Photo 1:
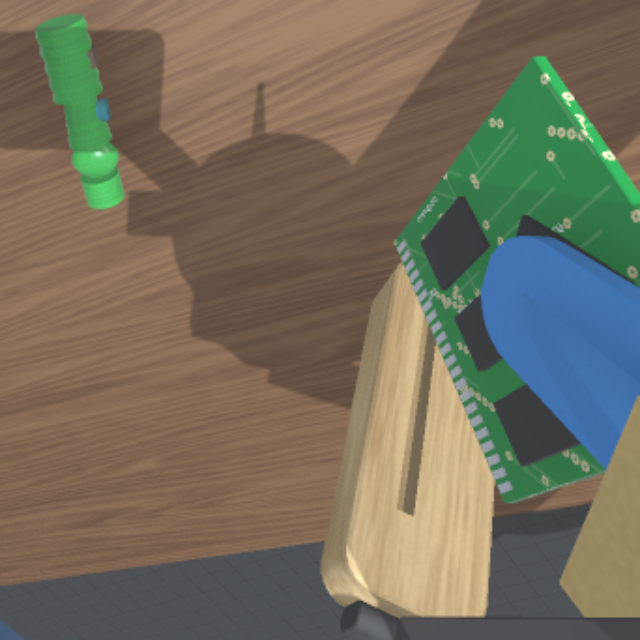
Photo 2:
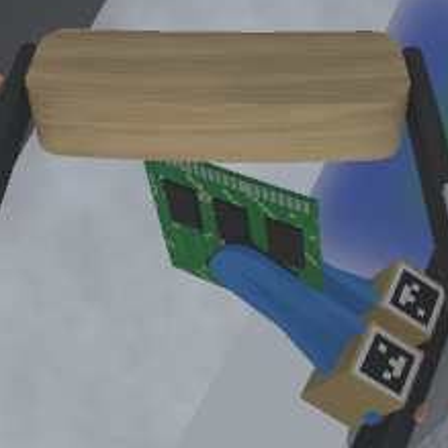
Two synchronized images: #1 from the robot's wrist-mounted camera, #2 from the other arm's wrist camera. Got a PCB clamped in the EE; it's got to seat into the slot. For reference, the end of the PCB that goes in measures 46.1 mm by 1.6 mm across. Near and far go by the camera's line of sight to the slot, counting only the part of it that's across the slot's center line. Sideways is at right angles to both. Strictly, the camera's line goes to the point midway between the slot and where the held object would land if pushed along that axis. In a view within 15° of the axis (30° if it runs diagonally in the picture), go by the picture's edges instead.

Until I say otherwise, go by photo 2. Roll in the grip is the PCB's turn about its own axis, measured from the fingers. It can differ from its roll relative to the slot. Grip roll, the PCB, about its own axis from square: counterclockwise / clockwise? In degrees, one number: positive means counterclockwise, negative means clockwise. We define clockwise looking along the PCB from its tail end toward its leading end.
5
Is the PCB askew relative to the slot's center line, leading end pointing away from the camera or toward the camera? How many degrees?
Away, 1 degree
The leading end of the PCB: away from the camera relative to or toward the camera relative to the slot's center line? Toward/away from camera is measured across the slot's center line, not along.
Away
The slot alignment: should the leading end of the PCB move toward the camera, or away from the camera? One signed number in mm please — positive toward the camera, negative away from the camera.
2
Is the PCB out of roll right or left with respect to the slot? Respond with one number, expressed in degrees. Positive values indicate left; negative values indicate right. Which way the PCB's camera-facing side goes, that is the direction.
30
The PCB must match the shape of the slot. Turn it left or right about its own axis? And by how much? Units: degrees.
Right, 30 degrees
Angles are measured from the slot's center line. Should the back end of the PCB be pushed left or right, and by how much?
Left, 5°
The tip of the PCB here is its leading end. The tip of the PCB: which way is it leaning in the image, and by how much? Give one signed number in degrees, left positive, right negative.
5°
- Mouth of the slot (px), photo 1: [421, 394]
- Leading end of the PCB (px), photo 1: [447, 358]
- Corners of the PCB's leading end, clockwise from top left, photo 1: [394, 244], [402, 243], [513, 500], [502, 501]
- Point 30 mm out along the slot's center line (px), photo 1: [496, 321]
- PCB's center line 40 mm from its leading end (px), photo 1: [587, 245]
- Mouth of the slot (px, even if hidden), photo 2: [207, 116]
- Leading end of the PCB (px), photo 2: [222, 170]
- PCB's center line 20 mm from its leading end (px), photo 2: [232, 226]
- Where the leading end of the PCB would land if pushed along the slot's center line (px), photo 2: [220, 108]
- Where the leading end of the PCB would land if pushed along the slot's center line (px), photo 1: [405, 400]
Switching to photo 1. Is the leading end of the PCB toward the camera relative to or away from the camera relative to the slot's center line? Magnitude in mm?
Toward, 3 mm
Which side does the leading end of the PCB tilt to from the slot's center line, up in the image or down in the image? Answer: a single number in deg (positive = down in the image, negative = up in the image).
-3
